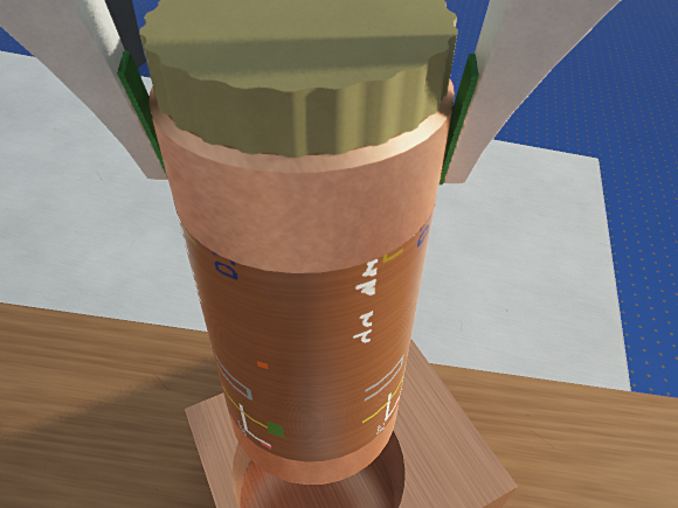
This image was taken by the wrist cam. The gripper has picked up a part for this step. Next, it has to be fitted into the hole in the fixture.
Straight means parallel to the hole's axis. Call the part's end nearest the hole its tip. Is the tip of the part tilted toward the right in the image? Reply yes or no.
yes
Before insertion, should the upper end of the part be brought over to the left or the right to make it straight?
right
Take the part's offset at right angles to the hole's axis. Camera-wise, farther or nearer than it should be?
Farther
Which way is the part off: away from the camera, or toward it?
away
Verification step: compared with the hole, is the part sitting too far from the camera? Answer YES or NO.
YES
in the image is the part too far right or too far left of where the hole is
too far left
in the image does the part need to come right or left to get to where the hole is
right
